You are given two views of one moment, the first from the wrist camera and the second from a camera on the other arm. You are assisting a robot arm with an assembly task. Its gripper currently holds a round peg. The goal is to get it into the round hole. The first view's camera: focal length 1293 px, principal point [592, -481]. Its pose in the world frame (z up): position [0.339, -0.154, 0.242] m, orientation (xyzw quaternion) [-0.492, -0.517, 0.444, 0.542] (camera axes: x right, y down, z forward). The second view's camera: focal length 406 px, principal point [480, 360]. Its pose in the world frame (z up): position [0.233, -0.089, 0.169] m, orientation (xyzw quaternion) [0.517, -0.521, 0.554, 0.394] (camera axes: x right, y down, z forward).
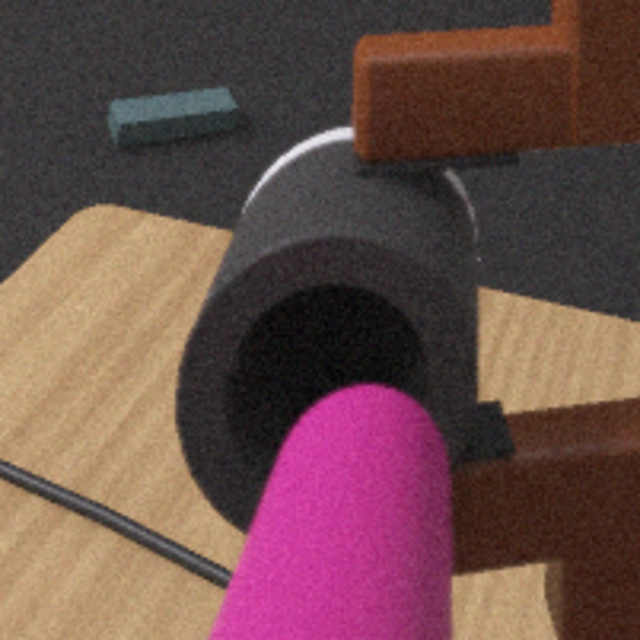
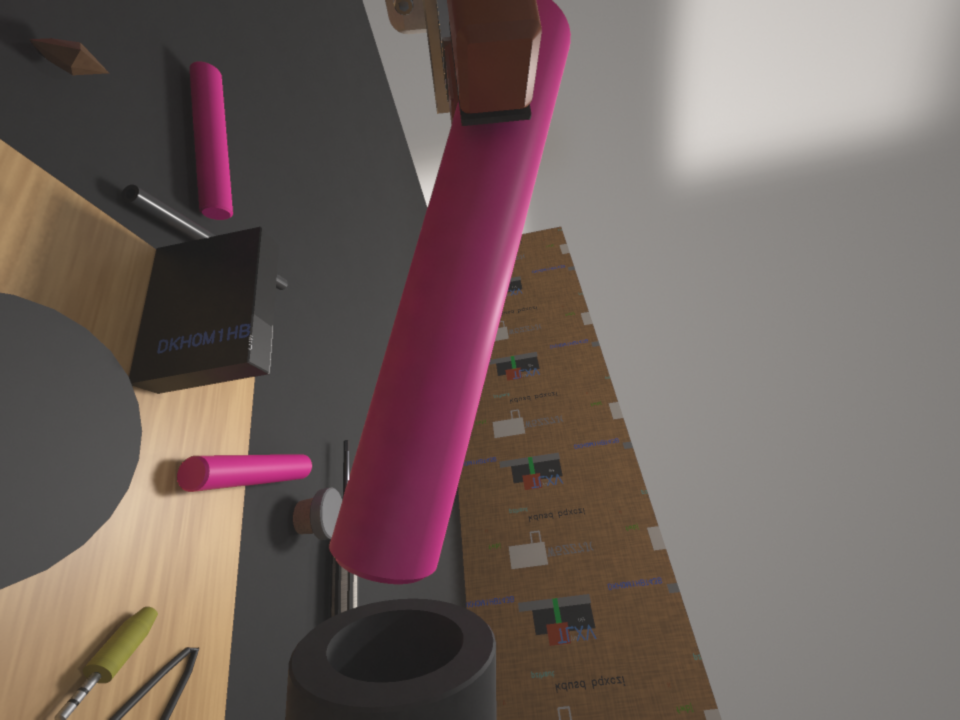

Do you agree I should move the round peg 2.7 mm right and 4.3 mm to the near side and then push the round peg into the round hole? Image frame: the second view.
No. That move goes the wrong way. Tilt the round peg's rear end 14° left and 4° to the far side, pivoting on its leading end. Move the round peg 2.7 mm right and 4.3 mm to the far side. Then push it straight in.
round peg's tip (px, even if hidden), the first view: [362, 485]
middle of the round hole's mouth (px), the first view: [328, 391]
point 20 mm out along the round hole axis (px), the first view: [304, 508]
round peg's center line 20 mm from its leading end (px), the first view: [348, 562]
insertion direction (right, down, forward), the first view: [-0.09, 0.13, 0.99]
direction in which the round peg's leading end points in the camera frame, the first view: [-0.11, 0.37, 0.92]
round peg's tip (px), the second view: [382, 561]
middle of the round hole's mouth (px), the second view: [397, 640]
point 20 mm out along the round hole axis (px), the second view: [400, 513]
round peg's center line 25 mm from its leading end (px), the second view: [424, 407]
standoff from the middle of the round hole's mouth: 13.7 mm
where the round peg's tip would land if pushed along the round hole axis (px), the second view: [379, 656]
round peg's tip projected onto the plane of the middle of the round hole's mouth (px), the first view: [372, 408]
